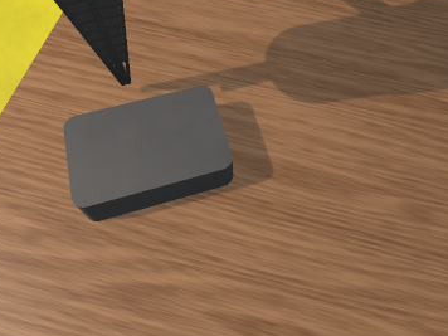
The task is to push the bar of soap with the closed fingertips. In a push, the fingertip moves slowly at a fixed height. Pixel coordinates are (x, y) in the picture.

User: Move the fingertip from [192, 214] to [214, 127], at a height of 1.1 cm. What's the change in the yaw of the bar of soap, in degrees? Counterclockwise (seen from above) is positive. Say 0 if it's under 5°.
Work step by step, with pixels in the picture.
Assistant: In the picture, it goes mostly up.
The center of mass is at [150, 151].
The push's line passes right of the center of mass.
Pushing up, right of the center of mass, turns it counterclockwise.
Answer: 35
